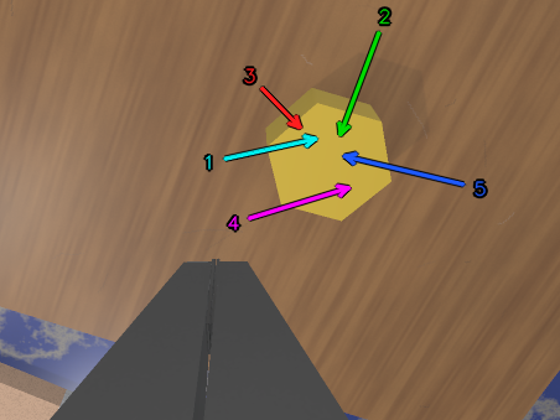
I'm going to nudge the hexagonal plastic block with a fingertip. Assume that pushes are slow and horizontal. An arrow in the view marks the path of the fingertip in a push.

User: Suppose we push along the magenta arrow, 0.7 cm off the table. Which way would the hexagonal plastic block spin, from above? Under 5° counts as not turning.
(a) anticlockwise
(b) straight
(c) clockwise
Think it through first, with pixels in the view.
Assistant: The push goes from [249, 218] to [348, 188].
In the view, it goes mostly right.
The center of mass is at [326, 153]. Projected to the push's height, it's at [325, 149].
The push's line passes below the center of mass.
Pushing right, below the center of mass, turns it counterclockwise.
Answer: a
